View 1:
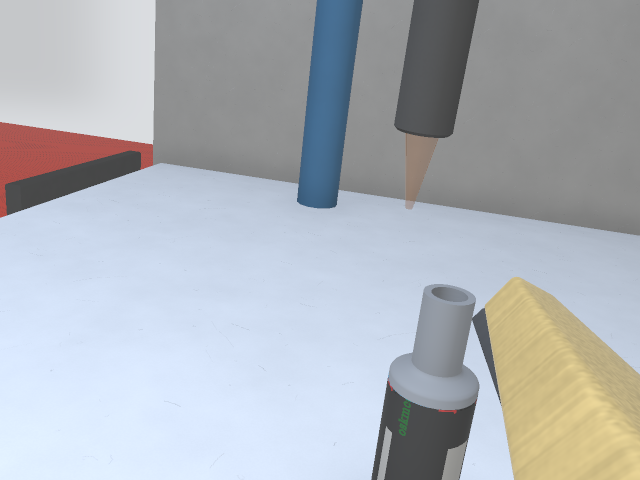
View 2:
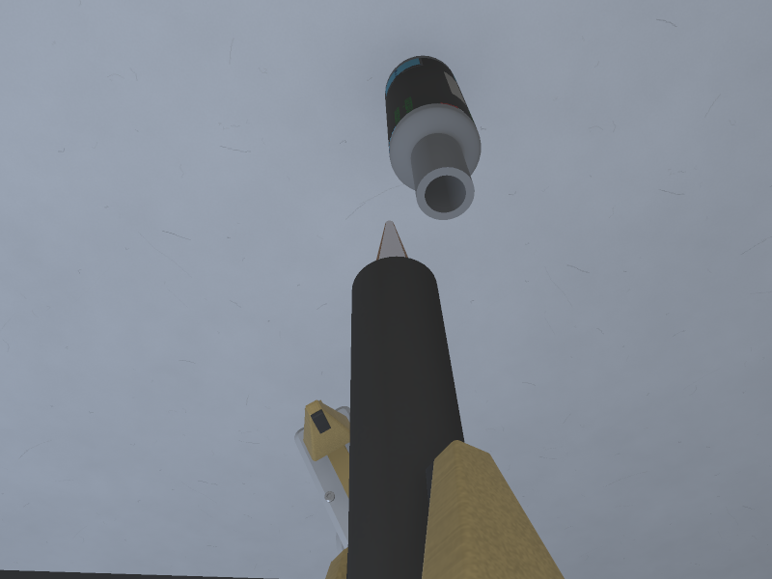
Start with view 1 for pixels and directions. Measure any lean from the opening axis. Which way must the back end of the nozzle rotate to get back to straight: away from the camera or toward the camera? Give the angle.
Away from the camera, 2.8°
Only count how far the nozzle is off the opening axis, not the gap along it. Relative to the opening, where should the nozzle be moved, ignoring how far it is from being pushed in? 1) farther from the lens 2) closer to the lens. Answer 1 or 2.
2
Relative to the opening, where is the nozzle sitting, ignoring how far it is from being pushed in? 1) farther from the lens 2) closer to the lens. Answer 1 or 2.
1
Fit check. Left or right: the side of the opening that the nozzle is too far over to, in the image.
Left
